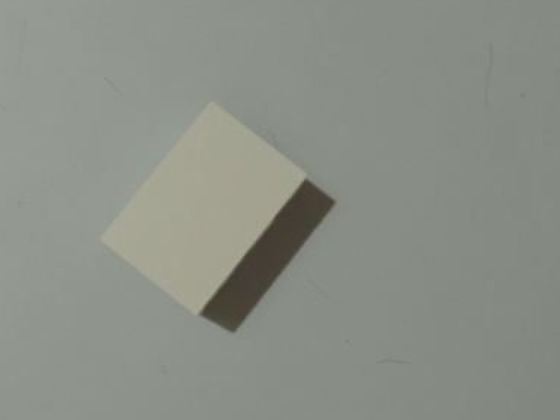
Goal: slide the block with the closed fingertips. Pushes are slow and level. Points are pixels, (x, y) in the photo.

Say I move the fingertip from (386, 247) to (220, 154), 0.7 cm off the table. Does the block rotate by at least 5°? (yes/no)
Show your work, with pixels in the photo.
In the photo, it goes mostly left.
The center of mass is at (205, 211).
The push's line passes above the center of mass.
Pushing left, above the center of mass, turns it counterclockwise.
Answer: yes
